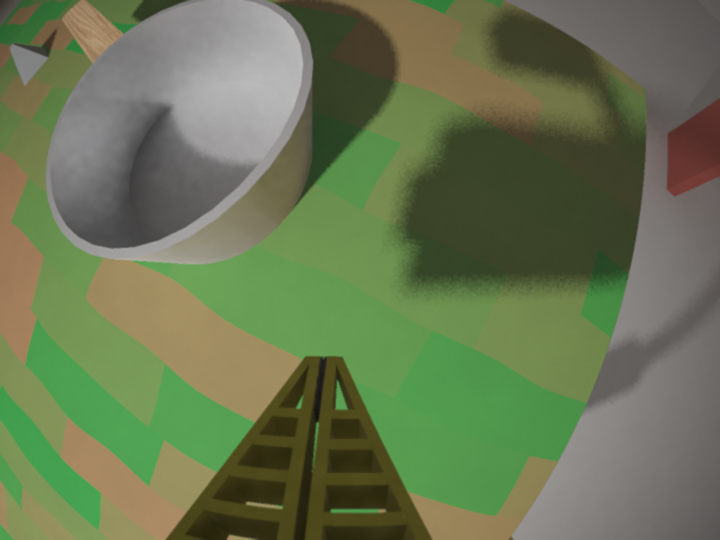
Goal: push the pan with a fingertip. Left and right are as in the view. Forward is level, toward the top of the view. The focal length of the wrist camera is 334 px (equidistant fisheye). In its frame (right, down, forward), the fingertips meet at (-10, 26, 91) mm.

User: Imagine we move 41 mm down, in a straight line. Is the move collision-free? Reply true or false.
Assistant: true

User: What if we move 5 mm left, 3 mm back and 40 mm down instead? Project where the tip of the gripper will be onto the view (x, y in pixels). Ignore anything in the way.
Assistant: (321, 355)

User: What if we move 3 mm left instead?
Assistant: (315, 362)
